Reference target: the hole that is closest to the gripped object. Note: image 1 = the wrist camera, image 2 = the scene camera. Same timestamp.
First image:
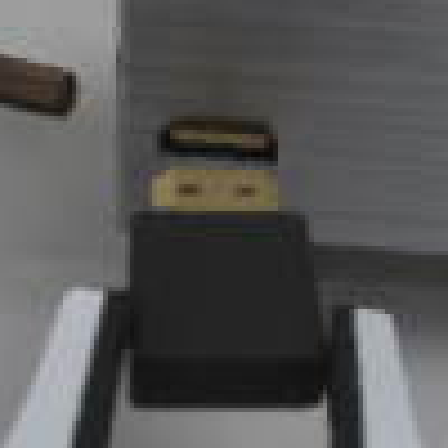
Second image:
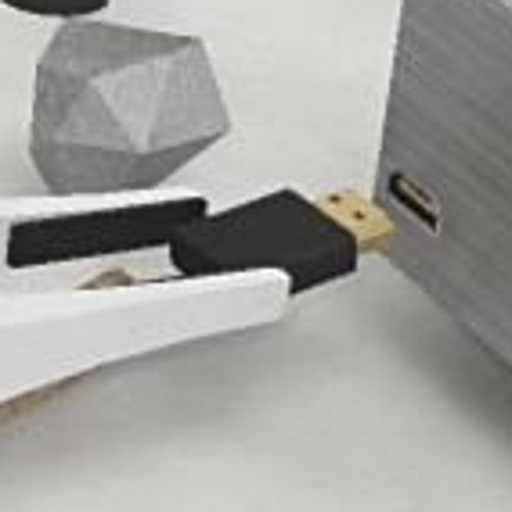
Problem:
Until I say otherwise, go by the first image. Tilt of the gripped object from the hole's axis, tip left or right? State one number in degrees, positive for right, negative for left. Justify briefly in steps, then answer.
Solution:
Tip at [214, 183]
30 mm back along its center line: [227, 372]
If it were straight, that would be at [199, 338]
The difference has a component of 32.5 px right
At about 10.5 px/mm, that's 32.5 / 10.5 = 3.1 mm
Its rear end leans asin(3.1 / 30) = 6° that way, so its tip points left
Final answer: -6
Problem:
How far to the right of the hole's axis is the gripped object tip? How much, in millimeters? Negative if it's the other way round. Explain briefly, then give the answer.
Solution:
Tip at [214, 183], hole at [219, 141]
Gap along the axis ≈ 8.4 mm
Pushed straight in, it lands at [218, 149]
Its miss has a component of 0.0 px left
Scale that way ≈ 8.42 px/mm
Offset = 0.0 / 8.42 = 0.0 mm
Final answer: 0.0
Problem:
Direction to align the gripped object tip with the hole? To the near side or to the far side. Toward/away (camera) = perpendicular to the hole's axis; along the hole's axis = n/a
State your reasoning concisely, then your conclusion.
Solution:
The first image: tip at [214, 183], hole at [219, 141]
The second image: tip at [368, 211], hole at [413, 198]
Let g be the gap along the axis, d the offset away from the first image's camera, and s the offset to the right in the first image
s ≈ 0.0 mm
In the first image it looks 4.8 mm out along the axis: 0.46 g + 0.89 d = 4.8
In the second image it looks 7.4 mm out along the axis: 0.84 g + 0.3 d - 0.44 s = 7.4
Solving: g = 8.4 mm, d = 1.0 mm
Final answer: near side
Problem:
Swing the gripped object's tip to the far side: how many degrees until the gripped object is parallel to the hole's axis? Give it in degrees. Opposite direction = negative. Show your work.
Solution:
If it were straight, the gripped object would be seen about 29° from end-on
It's seen about 37° from end-on
Its rear end leans 37 - 29 = 8° to the far side, so its tip points to the near side
Final answer: 8
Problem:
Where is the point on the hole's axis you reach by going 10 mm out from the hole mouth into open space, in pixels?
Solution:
[215, 182]
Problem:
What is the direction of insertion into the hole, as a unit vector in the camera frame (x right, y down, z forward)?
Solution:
[-0.01, -0.57, 0.82]
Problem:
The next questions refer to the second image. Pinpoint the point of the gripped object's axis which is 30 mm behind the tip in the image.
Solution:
[213, 269]
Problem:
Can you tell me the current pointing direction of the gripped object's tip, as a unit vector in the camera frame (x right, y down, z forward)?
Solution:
[0.84, -0.25, 0.47]
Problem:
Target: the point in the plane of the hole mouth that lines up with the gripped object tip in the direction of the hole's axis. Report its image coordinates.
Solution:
[412, 204]
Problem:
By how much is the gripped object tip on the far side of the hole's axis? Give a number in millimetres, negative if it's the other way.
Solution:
0.6
